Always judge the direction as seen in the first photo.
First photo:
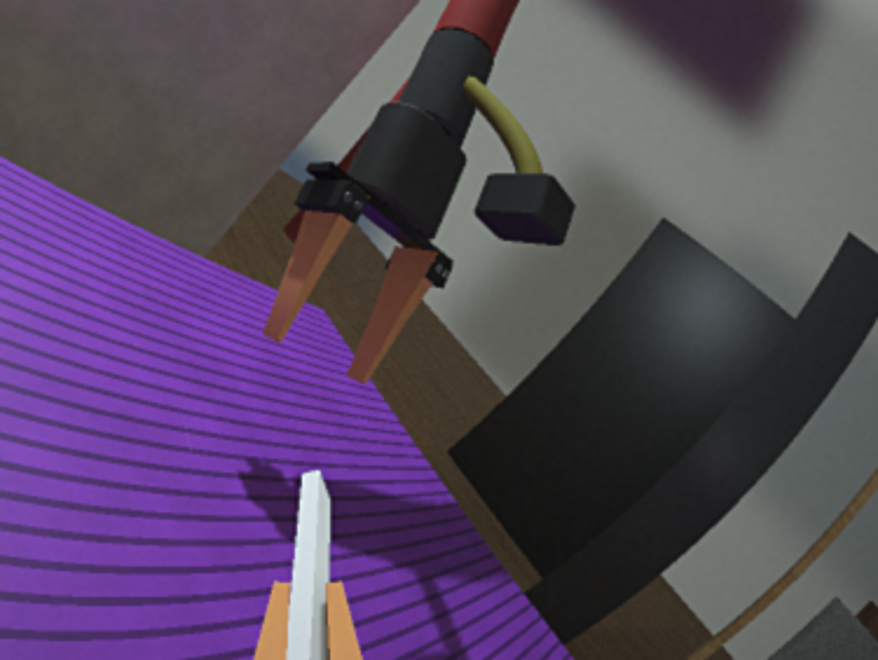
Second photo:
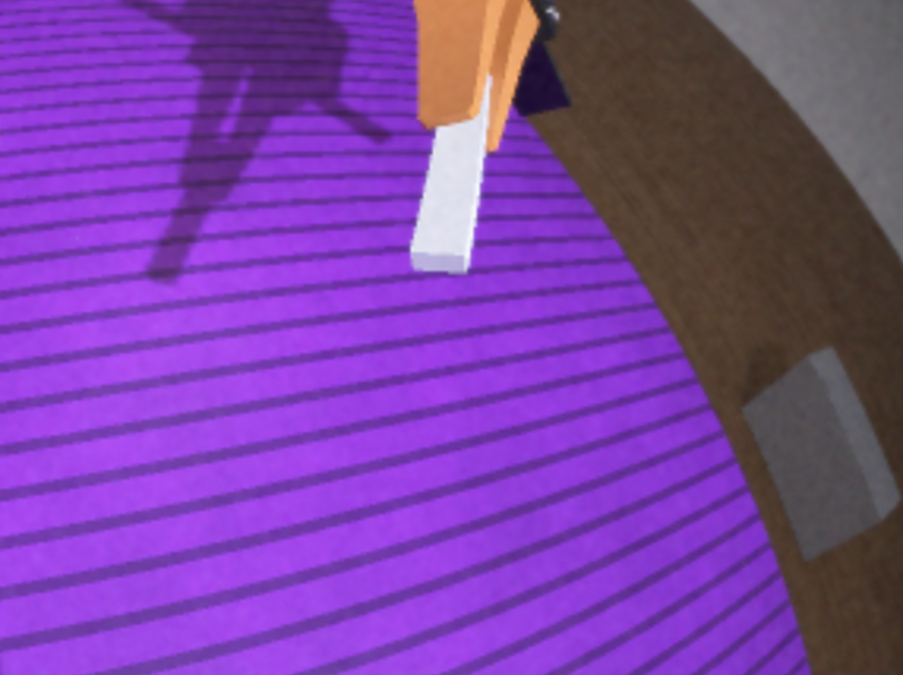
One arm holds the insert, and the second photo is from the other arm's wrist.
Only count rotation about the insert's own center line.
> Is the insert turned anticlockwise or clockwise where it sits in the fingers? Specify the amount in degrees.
17° anticlockwise
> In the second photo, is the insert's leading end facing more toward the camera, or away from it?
toward
